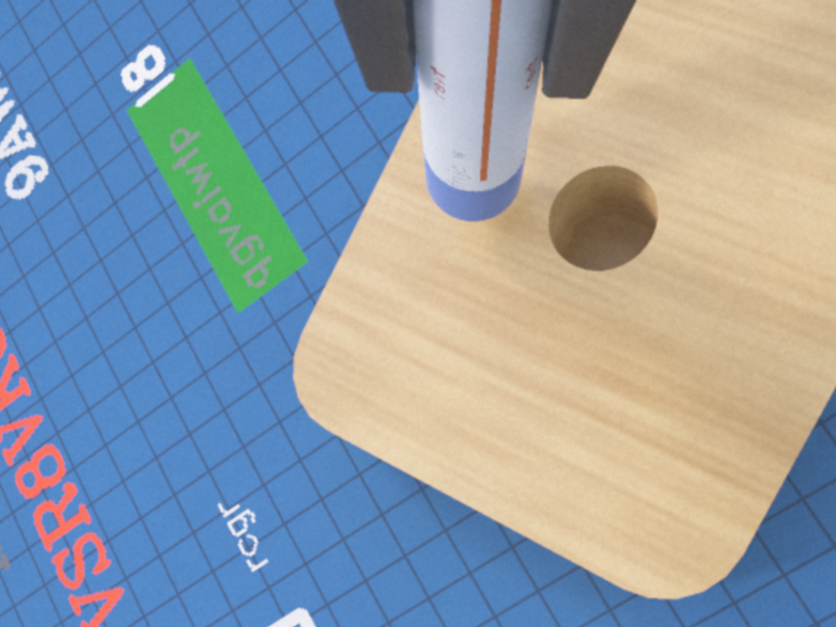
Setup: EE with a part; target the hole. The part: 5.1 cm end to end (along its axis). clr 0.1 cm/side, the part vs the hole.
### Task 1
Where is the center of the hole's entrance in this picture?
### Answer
[602, 218]

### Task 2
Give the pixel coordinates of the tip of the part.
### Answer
[473, 176]

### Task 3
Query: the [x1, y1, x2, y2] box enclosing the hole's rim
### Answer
[548, 165, 658, 271]

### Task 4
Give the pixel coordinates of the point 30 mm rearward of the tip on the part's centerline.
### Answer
[479, 52]

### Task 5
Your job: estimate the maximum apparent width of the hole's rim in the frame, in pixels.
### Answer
114 px

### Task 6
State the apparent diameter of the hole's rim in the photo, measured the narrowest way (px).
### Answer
101 px

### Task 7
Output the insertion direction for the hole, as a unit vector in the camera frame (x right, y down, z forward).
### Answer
[0.28, 0.08, 0.96]

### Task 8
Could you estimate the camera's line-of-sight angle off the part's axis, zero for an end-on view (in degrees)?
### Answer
25.4°

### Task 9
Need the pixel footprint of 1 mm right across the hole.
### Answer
7.0

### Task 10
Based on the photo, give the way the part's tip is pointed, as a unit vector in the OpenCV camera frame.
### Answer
[0.02, 0.06, 1.00]

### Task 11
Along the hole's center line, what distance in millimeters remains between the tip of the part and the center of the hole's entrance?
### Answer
7.1 mm

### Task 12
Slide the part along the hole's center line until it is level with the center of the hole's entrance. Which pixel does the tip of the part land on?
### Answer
[484, 196]

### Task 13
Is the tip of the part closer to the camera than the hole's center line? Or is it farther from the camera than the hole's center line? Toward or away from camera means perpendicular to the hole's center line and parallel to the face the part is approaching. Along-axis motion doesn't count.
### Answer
Farther

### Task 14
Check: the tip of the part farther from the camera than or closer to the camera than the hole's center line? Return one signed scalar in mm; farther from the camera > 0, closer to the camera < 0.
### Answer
11.2

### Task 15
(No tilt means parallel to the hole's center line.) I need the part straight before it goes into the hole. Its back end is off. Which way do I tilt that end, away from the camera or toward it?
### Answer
Away from the camera.

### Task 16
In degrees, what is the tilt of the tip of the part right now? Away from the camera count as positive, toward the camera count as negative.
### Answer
+6.1°

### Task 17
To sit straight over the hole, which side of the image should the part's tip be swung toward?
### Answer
Right
